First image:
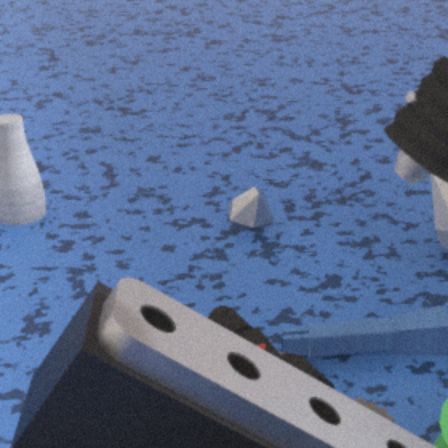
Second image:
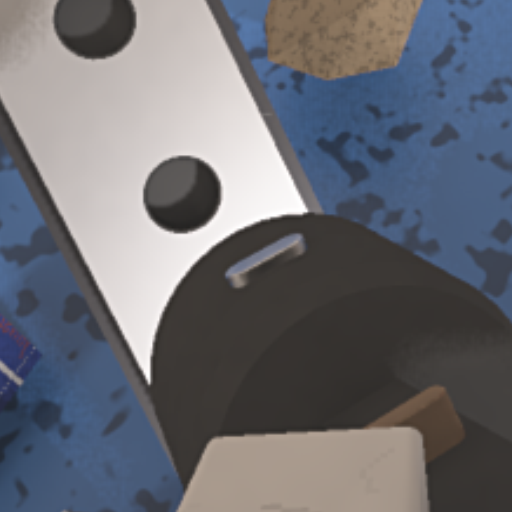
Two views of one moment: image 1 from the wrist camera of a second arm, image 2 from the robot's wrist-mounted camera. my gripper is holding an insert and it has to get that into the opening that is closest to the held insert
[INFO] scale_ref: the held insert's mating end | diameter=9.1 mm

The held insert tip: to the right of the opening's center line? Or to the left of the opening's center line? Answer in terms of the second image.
right
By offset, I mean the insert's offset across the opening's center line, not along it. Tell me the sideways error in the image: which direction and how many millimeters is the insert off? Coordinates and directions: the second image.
Right, 1.9 mm
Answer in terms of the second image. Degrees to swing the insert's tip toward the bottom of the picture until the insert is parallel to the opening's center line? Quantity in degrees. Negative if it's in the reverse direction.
0
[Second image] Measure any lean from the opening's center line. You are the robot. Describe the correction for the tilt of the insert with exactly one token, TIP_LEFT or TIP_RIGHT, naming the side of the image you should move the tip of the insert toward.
TIP_RIGHT
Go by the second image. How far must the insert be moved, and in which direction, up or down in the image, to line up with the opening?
2.5 mm up
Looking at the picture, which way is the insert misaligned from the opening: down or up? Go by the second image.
Down
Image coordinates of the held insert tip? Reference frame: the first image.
x=404, y=177
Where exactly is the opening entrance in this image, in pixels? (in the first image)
x=243, y=366
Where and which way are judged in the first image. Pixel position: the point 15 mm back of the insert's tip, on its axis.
x=443, y=126
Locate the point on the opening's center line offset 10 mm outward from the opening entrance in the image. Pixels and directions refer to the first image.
x=265, y=337
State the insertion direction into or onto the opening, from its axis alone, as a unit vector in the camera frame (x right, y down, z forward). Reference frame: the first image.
[-0.57, 0.75, 0.32]
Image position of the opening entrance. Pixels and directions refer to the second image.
x=182, y=194
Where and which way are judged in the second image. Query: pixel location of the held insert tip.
x=281, y=338
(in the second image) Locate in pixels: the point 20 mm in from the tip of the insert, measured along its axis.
x=350, y=418
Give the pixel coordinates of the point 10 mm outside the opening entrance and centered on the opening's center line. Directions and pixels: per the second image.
x=190, y=205
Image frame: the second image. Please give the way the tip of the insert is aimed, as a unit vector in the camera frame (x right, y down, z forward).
[-0.34, -0.03, 0.94]
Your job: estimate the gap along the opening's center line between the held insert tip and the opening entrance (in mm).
64.0 mm
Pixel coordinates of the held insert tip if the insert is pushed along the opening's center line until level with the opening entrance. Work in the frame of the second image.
x=197, y=213
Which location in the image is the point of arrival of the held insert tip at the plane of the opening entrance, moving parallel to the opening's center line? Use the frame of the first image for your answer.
x=253, y=370
